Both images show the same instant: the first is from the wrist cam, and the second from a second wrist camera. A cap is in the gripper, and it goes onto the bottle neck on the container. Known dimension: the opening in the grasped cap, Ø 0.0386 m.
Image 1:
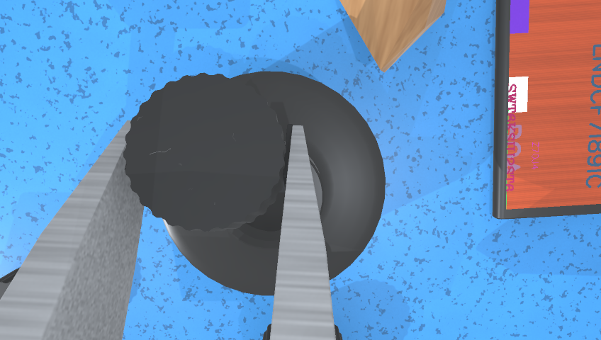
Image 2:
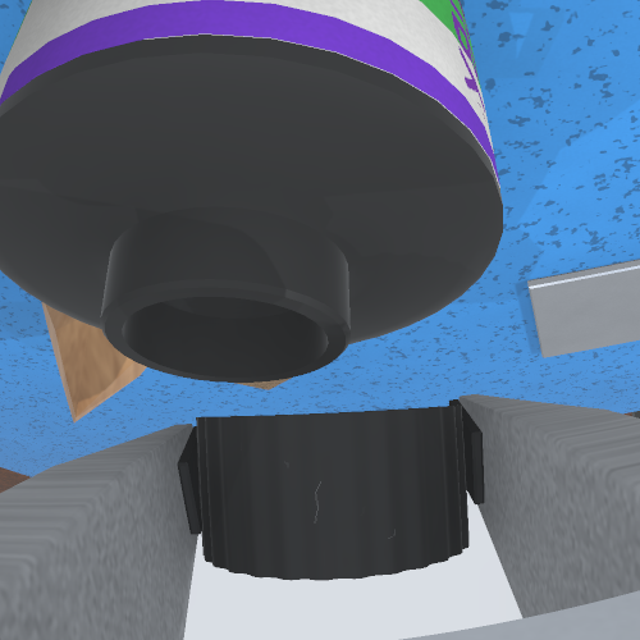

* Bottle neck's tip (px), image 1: [269, 197]
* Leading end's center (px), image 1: [220, 163]
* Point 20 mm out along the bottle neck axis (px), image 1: [265, 212]
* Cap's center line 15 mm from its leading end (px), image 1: [210, 154]
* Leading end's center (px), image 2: [329, 413]
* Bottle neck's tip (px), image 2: [224, 342]
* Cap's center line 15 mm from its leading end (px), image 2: [333, 505]
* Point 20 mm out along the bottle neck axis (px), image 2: [219, 475]
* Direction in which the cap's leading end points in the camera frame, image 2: [-0.05, -0.97, 0.24]
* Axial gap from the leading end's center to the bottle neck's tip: 7 mm
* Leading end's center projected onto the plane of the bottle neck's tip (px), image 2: [328, 369]
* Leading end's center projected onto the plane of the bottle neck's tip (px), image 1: [224, 160]

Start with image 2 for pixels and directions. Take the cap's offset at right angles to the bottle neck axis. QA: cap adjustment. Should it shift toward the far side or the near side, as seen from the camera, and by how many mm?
Near side, 11 mm

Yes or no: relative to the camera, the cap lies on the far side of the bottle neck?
Yes

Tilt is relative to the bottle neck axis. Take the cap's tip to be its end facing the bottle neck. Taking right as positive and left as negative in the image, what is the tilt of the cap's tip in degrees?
-3°

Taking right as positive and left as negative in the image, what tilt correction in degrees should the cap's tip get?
3°

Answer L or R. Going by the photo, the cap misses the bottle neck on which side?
R

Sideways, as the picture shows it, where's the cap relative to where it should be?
Too far right

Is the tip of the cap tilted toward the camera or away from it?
toward

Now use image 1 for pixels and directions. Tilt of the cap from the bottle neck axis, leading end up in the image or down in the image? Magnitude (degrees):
17° down

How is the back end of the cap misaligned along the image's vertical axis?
Tilted up

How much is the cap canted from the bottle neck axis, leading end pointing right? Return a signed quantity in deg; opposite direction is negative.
1

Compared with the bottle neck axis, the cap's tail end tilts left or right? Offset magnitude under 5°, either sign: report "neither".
neither
